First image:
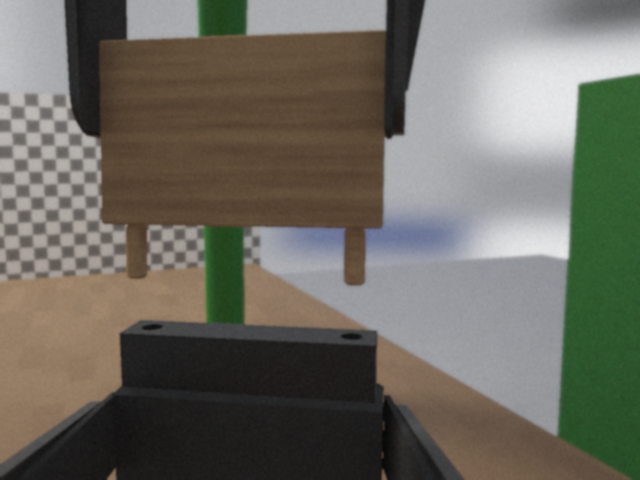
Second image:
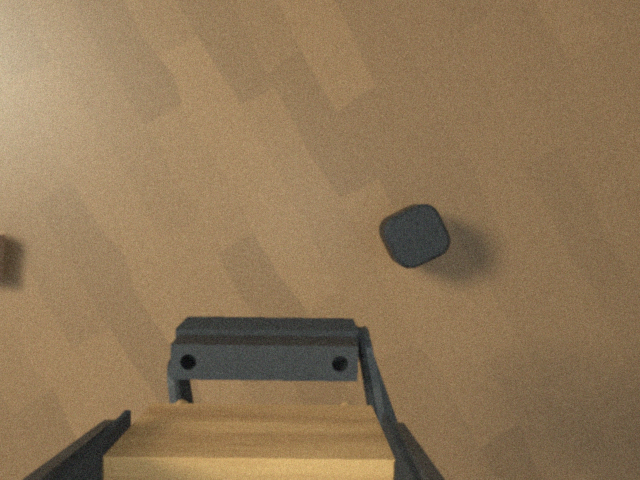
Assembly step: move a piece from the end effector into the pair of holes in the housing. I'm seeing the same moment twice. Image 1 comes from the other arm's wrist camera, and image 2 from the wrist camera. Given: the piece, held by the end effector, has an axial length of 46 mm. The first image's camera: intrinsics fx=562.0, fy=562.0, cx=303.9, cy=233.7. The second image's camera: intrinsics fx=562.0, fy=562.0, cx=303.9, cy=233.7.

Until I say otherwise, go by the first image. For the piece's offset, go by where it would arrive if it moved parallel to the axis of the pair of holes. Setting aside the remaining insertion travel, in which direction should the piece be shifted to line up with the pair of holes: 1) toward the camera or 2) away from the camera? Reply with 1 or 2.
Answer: 2
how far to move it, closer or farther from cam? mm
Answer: farther, 8.3 mm
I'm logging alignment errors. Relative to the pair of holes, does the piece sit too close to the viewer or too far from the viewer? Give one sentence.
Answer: It sits too close to the viewer.
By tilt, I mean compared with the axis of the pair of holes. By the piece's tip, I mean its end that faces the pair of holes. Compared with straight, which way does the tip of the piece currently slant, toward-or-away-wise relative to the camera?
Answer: Toward the camera
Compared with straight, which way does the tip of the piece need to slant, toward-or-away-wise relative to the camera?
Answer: Away from the camera
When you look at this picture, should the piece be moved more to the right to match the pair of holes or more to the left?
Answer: right
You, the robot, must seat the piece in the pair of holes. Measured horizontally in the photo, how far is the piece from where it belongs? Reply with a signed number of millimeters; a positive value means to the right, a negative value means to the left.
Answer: -1.2 mm
